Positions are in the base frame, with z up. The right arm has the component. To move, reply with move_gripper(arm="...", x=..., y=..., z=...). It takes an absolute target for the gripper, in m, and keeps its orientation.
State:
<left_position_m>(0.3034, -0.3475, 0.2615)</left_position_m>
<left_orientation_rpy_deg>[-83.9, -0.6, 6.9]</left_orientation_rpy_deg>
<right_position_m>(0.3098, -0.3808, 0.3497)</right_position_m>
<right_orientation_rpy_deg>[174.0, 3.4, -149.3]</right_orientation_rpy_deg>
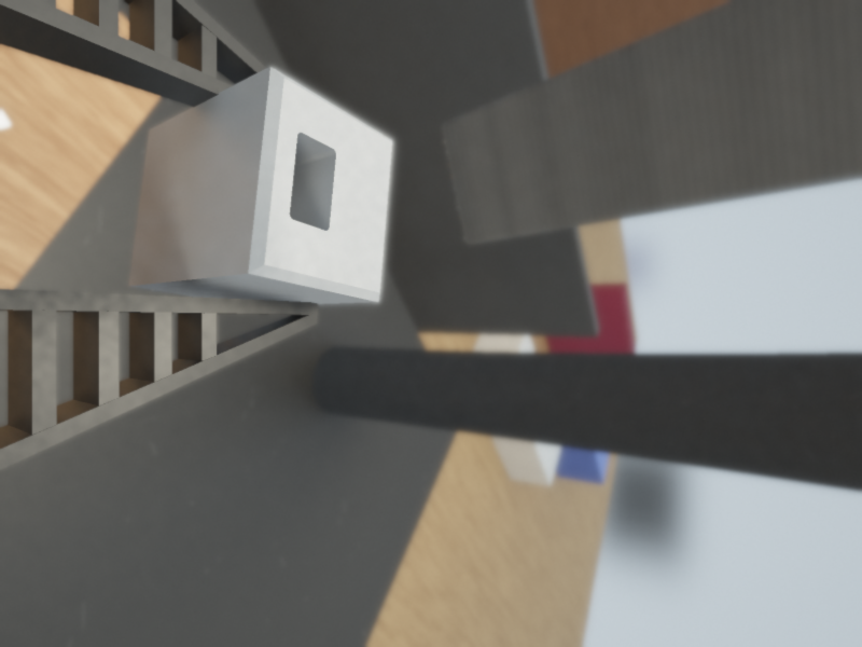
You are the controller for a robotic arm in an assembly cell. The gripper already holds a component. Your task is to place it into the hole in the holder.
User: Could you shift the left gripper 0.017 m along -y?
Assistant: move_gripper(arm="left", x=0.3034, y=-0.3645, z=0.2615)
